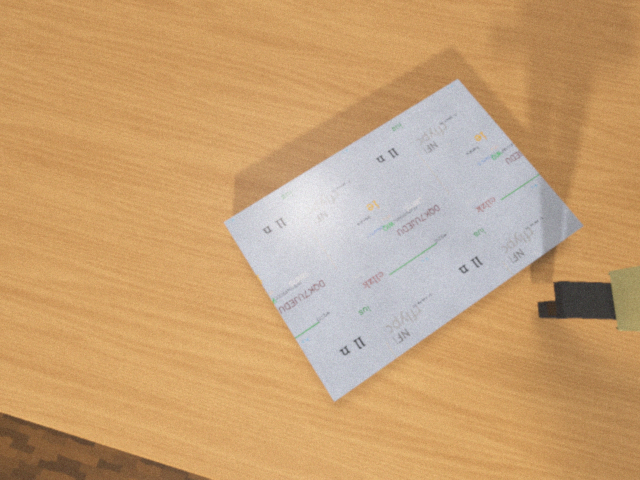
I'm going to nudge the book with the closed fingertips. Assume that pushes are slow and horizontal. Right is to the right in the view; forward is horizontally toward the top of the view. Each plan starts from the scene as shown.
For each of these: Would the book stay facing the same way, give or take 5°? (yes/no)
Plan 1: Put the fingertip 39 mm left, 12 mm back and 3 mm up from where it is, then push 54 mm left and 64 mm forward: yes
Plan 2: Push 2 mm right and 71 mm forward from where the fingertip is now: no
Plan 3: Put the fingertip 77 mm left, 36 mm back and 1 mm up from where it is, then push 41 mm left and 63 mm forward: no
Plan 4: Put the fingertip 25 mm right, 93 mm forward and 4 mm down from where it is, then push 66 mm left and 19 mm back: yes
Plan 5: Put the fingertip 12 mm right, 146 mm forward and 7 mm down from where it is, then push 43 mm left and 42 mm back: yes
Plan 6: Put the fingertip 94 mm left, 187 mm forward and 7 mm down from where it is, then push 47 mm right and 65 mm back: no
